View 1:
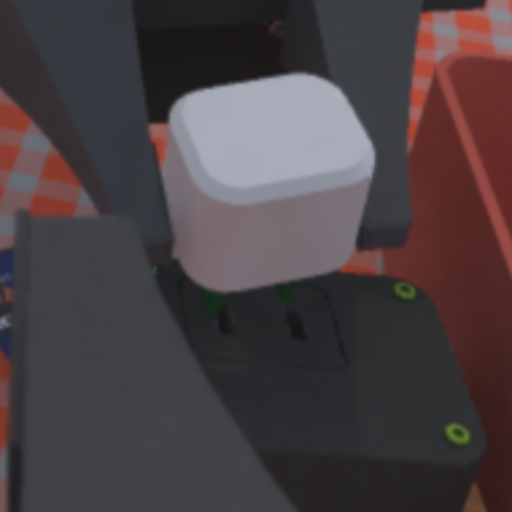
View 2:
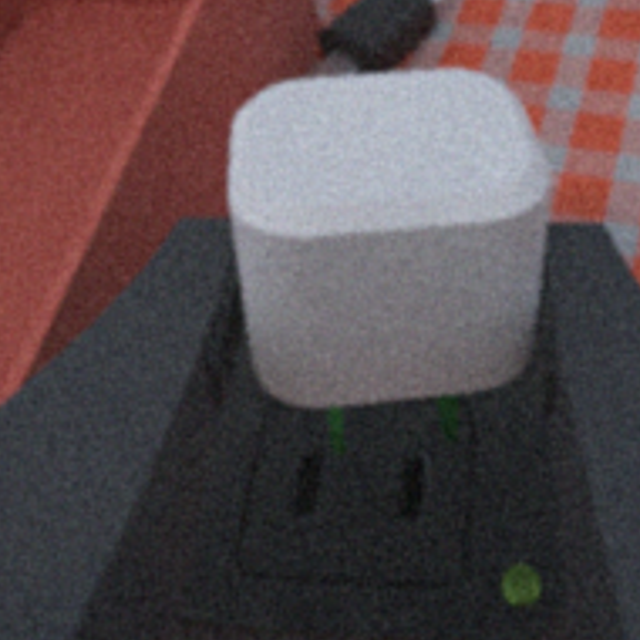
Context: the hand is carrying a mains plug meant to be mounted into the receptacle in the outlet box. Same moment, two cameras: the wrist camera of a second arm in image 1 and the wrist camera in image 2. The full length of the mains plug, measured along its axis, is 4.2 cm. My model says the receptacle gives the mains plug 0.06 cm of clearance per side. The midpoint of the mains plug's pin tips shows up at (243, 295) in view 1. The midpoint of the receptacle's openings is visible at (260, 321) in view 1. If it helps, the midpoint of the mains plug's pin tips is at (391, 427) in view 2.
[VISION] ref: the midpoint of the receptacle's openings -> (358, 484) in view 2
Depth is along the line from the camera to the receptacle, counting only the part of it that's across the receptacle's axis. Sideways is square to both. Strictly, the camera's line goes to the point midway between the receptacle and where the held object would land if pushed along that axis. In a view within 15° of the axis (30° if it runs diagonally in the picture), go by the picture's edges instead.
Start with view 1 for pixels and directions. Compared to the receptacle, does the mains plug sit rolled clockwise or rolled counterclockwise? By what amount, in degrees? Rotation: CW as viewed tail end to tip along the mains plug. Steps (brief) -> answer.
Across its tip, its midline runs from (203, 303) to (283, 287)
Matched to the receptacle, that would run from (201, 295) to (285, 295)
So it's rolled about 13° counterclockwise
So: 13° counterclockwise
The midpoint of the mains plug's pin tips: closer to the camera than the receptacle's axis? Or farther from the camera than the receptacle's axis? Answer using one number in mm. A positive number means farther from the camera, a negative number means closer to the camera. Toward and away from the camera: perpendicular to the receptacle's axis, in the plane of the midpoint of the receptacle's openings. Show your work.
View 1: tip at (243, 295), receptacle at (260, 321)
View 2: tip at (391, 427), receptacle at (358, 484)
Let g be the gap along the axis, d the offset away from view 1's camera, and s the offset to the right in view 1
s ≈ -3.8 mm
In view 1 it looks 3.3 mm out along the axis: 0.78 g + 0.63 d + 0.01 s = 3.3
In view 2 it looks 3.7 mm out along the axis: 0.42 g - 0.59 d + 0.69 s = 3.7
Solving: g = 8.2 mm, d = -4.9 mm
So: -4.9
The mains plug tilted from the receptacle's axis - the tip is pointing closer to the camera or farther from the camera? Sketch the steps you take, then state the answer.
Tip at (243, 295)
30 mm back along its center line: (263, 179)
If it were straight, that would be at (279, 150)
The difference has a component of 26.8 px closer to the camera
At about 3.48 px/mm, that's 26.8 / 3.48 = 7.7 mm
Its tail end leans asin(7.7 / 30) = 15° that way, so its tip points farther from the camera
So: Farther
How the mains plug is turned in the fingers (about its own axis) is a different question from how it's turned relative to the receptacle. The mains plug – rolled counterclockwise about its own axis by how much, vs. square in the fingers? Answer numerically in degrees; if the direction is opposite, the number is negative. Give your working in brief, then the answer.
Across its tip, its midline runs from (203, 303) to (283, 287)
Square in the fingers, that would run from (202, 298) to (285, 293)
So it's rolled about 9° counterclockwise
So: 9
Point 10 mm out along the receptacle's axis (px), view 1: (271, 276)
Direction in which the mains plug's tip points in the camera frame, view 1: [0.01, 0.73, 0.69]
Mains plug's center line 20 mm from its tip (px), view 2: (388, 302)
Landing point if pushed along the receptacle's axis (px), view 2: (402, 457)
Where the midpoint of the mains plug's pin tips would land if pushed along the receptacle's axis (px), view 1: (234, 332)
